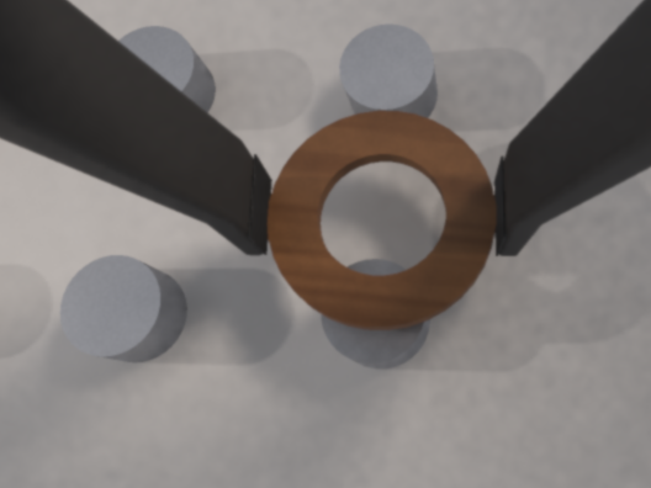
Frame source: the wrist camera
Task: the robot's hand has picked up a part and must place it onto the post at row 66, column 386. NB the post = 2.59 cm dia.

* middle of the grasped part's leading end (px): [383, 219]
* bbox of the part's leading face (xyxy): [272, 119, 495, 330]
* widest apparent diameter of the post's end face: 95 px
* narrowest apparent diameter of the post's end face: 84 px
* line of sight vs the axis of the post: 30°
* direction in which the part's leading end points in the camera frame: [0.03, 0.32, 0.95]
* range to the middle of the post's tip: 19.5 cm
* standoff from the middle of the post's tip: 3.5 mm
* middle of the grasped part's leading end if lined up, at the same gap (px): [384, 59]
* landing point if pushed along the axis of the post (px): [385, 223]
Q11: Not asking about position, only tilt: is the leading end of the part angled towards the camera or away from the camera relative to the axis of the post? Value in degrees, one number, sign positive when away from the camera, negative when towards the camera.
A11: -2
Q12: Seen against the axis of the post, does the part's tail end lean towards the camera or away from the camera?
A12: away
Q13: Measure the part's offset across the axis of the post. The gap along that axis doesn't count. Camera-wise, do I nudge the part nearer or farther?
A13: farther
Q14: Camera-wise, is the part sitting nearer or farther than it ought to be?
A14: nearer
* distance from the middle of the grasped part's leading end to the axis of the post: 44.6 mm
